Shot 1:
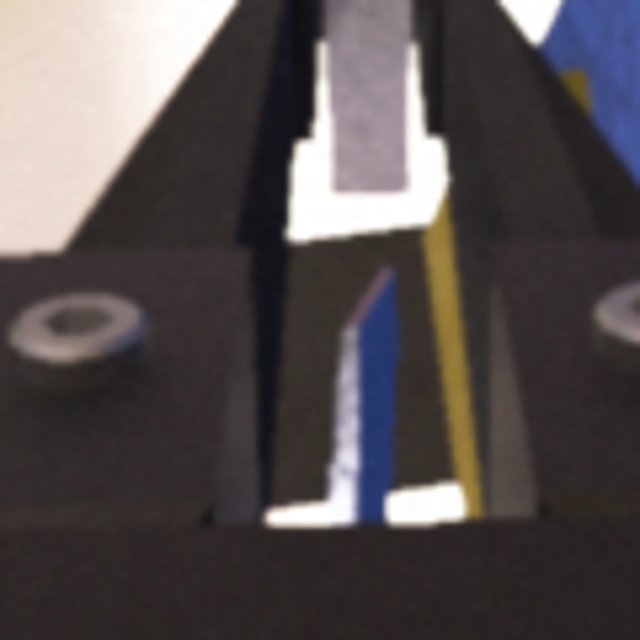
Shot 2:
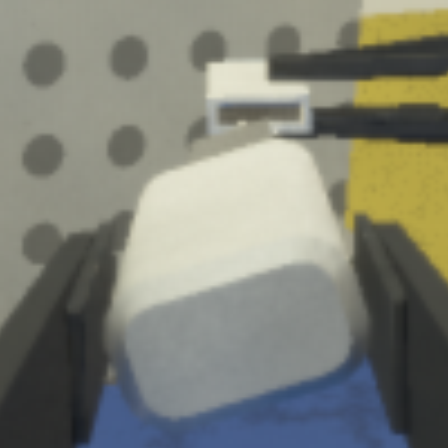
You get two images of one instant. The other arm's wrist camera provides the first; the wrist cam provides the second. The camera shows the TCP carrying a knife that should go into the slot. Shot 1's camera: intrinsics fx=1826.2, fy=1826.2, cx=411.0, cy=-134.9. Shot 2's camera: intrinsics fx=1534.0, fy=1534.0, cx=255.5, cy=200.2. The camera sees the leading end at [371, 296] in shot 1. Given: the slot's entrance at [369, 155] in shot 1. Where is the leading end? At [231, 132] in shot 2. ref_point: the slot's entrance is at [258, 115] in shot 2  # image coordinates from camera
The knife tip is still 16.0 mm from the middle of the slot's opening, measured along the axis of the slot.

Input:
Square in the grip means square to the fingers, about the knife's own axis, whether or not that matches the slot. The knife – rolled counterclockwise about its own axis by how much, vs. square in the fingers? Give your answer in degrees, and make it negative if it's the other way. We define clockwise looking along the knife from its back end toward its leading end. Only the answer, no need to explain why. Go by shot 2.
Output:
16
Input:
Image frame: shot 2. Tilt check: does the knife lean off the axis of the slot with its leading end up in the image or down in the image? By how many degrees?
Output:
down, 3 deg
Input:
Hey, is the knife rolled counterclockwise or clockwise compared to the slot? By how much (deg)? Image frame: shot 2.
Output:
counterclockwise, 16 deg
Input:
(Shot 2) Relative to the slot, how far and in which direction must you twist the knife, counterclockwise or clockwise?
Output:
Twist it 16° clockwise.
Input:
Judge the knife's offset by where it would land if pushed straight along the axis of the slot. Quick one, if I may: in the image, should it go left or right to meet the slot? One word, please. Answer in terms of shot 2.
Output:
right
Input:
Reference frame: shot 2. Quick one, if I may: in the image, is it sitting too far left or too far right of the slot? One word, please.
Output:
left
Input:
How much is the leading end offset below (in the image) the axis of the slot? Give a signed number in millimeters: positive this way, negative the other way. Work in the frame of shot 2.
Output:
0.1
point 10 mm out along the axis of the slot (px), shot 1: [371, 260]
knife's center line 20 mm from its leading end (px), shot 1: [363, 490]
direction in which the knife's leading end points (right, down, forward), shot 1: [0.04, -0.98, -0.20]
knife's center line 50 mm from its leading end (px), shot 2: [232, 181]
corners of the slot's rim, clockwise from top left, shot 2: [217, 107], [300, 104], [300, 122], [217, 125]
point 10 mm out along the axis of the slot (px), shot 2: [260, 125]
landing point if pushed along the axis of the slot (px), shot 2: [230, 115]
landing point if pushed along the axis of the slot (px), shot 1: [368, 135]
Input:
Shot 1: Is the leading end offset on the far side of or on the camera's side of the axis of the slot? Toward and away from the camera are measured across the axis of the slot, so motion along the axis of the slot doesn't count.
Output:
far side
